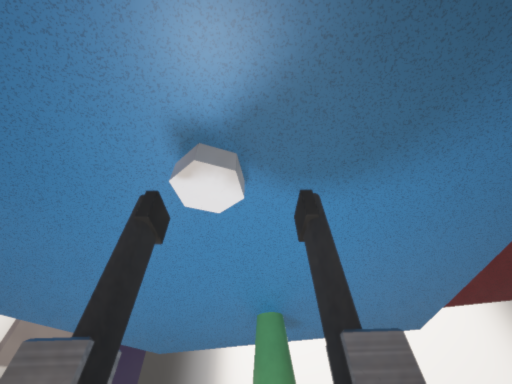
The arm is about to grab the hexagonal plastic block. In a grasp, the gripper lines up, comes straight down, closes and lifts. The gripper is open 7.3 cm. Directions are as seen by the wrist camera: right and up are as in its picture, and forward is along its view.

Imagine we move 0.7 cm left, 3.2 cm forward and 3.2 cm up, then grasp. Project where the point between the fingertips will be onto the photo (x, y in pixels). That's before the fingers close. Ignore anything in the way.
[226, 156]

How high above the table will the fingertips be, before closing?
0.8 cm

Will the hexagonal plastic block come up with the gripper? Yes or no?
No

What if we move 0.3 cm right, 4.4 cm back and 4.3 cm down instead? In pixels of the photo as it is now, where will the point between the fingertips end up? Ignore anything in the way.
[225, 335]

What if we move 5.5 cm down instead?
[231, 302]

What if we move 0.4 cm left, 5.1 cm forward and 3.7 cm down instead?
[233, 247]

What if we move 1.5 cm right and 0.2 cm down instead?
[258, 208]

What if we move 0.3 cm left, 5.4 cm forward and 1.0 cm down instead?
[235, 213]

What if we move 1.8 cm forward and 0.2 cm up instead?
[234, 200]

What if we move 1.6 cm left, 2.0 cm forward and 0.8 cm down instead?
[211, 215]
